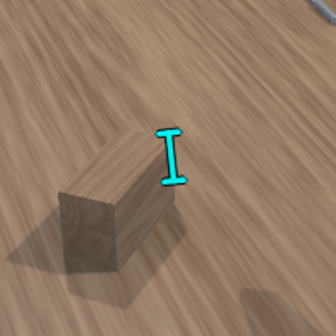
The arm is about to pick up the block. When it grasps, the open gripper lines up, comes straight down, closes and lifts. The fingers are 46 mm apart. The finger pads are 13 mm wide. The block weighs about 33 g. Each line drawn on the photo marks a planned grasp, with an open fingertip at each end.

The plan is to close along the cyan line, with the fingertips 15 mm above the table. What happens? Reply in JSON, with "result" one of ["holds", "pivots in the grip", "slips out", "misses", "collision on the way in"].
{"result": "collision on the way in"}
